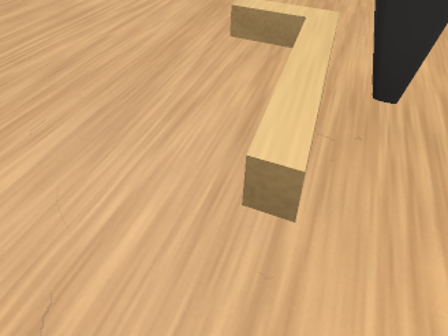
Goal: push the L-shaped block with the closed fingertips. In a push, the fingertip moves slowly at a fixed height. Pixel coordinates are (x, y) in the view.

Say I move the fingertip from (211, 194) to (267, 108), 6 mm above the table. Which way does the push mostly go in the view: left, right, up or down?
up

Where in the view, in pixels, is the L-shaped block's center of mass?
(294, 61)

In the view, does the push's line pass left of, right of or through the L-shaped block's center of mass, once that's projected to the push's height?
Through it

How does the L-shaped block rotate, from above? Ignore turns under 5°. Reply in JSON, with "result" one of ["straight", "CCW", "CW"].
{"result": "straight"}
